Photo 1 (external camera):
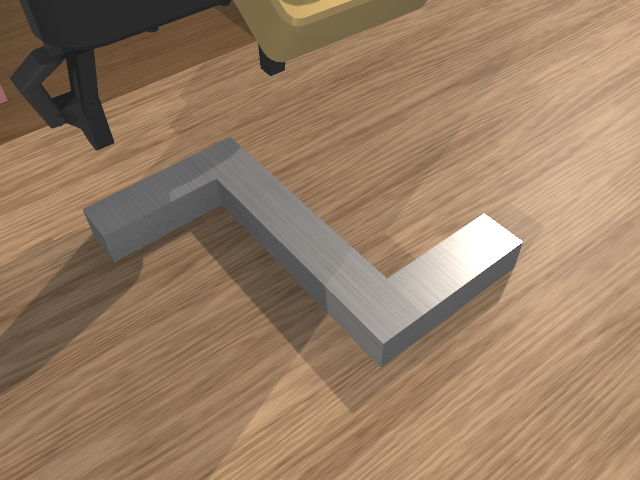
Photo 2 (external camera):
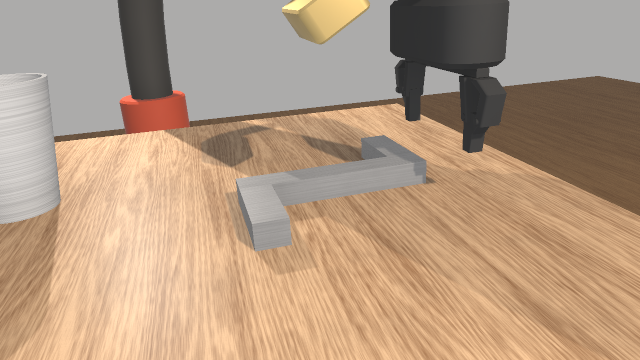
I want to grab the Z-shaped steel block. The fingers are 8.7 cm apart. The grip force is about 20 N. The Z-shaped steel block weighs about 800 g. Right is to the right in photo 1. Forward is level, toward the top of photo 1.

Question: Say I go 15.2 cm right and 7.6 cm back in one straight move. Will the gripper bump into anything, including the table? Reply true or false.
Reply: false
